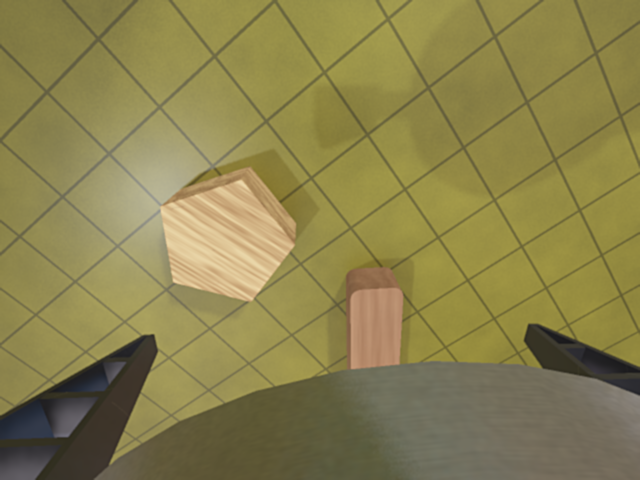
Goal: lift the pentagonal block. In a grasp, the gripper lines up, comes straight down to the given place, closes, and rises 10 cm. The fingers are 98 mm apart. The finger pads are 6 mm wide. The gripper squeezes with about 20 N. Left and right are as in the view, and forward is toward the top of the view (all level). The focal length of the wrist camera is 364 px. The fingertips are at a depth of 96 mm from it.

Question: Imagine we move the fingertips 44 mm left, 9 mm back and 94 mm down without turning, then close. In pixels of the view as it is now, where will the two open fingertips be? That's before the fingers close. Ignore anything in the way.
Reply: (139, 236) and (335, 232)

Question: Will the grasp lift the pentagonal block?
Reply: Yes

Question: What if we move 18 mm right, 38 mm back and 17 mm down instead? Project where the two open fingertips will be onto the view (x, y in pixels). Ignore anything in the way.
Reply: (246, 396) and (523, 386)

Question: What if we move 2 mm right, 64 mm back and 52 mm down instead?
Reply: (226, 380) and (436, 373)

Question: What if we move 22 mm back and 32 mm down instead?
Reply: (199, 332) and (464, 325)
